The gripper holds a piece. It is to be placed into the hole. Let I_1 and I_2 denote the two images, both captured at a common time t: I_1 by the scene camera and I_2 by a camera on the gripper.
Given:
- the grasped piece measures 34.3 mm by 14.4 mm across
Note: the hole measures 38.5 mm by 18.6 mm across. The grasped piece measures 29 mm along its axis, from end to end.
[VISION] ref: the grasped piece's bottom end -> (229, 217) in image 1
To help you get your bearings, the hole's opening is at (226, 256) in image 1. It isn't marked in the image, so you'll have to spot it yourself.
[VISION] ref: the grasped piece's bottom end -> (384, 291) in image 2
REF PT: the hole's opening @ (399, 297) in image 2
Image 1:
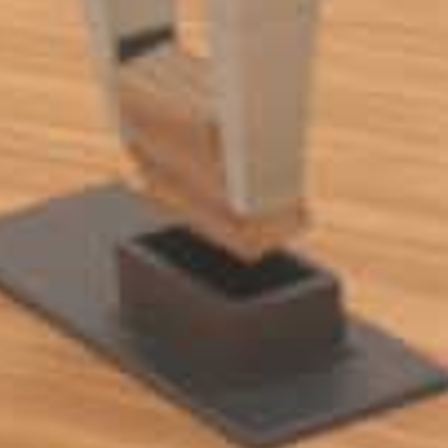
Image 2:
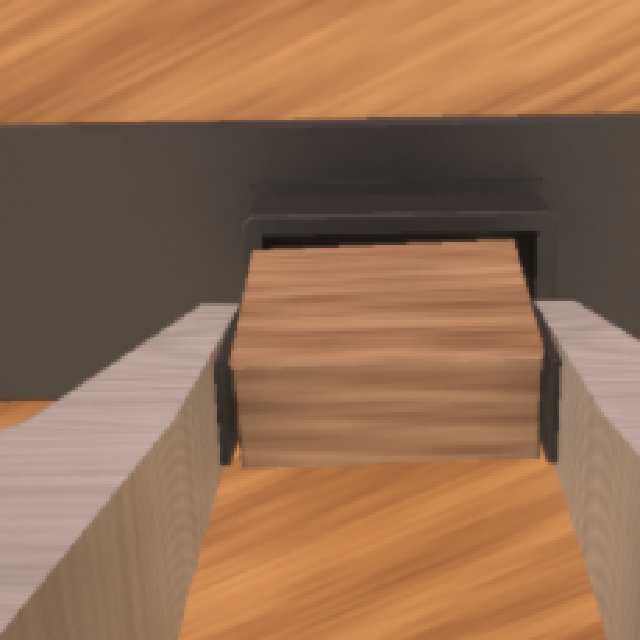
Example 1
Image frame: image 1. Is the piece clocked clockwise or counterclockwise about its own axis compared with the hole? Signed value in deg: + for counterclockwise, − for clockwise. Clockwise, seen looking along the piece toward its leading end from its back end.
+1.4

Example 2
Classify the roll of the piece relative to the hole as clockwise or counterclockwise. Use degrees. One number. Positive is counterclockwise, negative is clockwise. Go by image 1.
+1.4

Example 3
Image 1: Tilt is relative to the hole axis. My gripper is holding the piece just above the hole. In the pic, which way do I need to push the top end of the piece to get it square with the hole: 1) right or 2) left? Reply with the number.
1

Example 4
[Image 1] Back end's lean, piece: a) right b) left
b

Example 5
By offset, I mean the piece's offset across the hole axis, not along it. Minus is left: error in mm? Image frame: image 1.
1 mm

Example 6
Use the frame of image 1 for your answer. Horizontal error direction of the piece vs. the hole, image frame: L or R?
R

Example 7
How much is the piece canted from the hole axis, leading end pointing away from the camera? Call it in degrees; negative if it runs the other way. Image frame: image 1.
+6.5

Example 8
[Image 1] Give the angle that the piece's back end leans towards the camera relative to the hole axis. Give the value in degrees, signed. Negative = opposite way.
+6.5

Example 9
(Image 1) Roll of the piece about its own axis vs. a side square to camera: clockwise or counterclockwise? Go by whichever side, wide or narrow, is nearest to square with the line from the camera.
Counterclockwise

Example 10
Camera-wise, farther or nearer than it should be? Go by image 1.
Farther

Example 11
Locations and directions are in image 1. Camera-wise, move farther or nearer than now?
Nearer

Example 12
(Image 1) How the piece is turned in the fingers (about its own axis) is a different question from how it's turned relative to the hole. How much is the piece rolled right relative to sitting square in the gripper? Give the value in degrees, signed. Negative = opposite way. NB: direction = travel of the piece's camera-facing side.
+1.3
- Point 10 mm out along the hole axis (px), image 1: (221, 207)
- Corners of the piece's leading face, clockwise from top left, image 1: (152, 207), (210, 175), (309, 227), (250, 261)
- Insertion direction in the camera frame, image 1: [0.05, 0.86, 0.51]
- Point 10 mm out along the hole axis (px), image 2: (401, 318)
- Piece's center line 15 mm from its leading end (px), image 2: (386, 349)
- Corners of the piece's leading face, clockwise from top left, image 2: (257, 251), (509, 241), (506, 330), (266, 339)
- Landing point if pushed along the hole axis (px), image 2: (384, 278)
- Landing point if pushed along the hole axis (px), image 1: (232, 249)
